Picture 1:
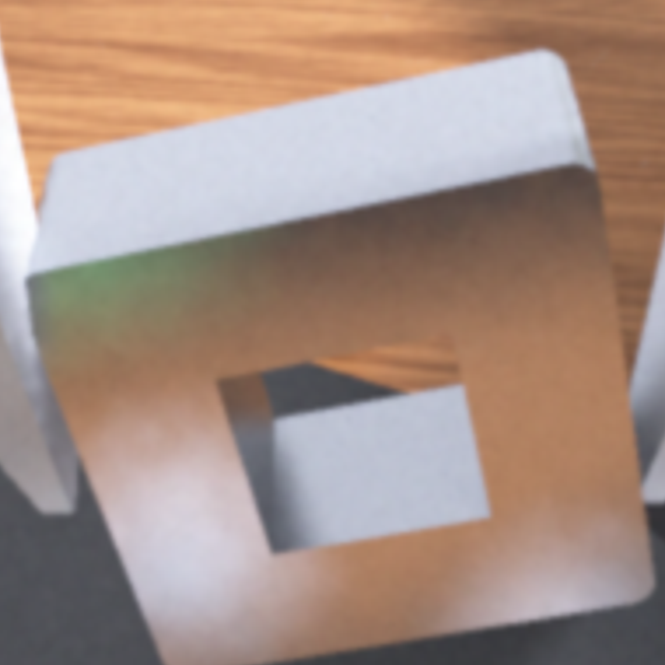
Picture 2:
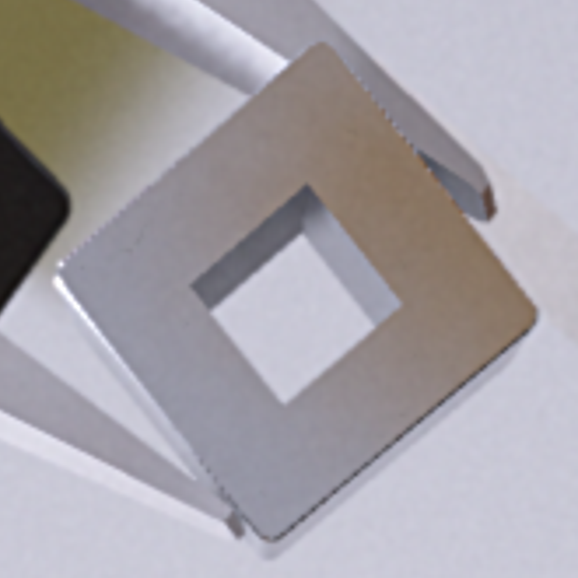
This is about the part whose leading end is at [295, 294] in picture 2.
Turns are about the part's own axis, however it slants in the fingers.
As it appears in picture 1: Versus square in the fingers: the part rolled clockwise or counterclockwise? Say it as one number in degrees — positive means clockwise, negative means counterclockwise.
-12
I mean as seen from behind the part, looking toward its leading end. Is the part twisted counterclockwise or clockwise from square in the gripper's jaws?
counterclockwise
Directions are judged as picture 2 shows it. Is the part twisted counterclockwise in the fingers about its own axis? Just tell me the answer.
no
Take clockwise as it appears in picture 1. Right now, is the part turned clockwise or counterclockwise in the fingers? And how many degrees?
12° counterclockwise
